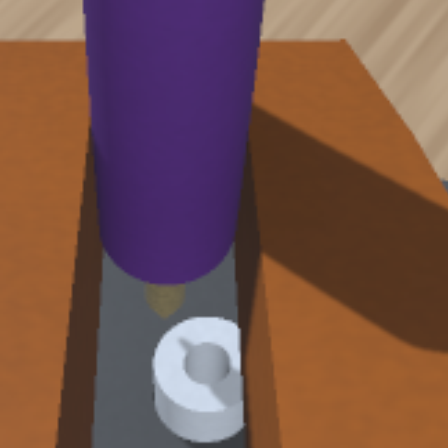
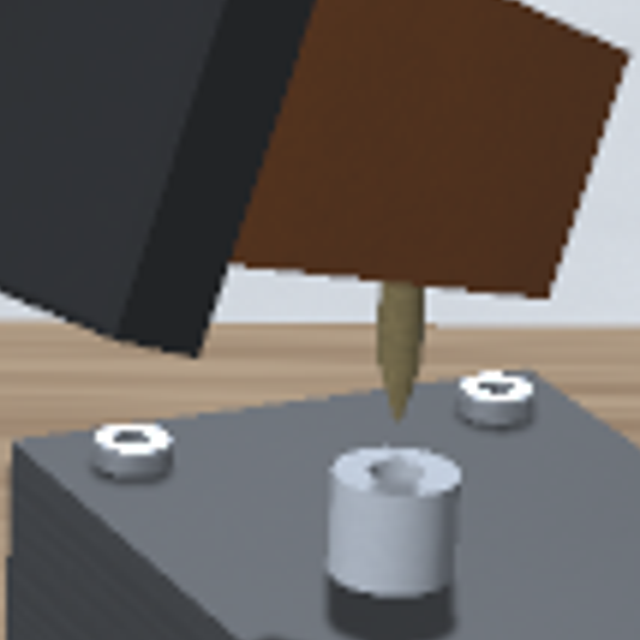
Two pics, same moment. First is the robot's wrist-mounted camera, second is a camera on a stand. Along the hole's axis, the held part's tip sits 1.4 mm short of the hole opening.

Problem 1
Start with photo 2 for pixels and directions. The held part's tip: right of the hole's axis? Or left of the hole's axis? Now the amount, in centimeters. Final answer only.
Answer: Left, 0.01 cm
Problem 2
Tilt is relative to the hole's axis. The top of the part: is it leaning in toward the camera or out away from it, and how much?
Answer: In toward the camera, 3 degrees
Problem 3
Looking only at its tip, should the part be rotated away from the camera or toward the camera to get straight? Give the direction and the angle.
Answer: Toward the camera, 3°
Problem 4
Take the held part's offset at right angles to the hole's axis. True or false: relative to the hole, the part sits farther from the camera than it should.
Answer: True
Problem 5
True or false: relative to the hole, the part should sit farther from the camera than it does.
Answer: False
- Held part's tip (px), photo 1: [164, 316]
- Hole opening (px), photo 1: [207, 363]
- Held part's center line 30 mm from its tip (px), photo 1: [170, 95]
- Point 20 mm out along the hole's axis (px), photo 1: [215, 226]
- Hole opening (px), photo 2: [396, 471]
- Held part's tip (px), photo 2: [397, 421]
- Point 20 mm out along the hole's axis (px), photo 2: [417, 142]
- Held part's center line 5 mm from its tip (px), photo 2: [400, 343]
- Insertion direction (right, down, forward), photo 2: [-0.08, 0.93, 0.37]
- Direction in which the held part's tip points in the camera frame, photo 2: [-0.05, 0.91, 0.42]
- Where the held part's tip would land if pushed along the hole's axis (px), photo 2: [396, 443]
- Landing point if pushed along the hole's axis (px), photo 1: [164, 324]
